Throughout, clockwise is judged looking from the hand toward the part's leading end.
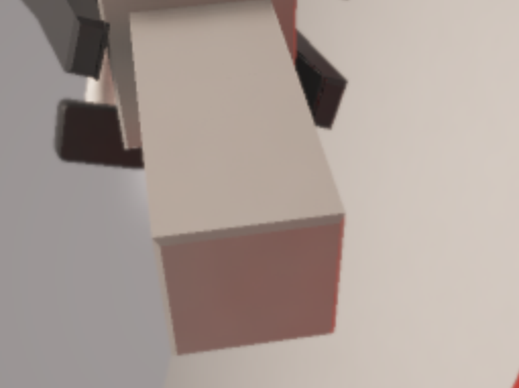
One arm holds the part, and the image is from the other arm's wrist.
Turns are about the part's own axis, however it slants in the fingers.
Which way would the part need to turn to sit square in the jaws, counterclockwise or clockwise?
counterclockwise

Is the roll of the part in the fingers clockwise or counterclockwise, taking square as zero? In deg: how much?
22 deg clockwise

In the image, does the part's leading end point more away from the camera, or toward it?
toward
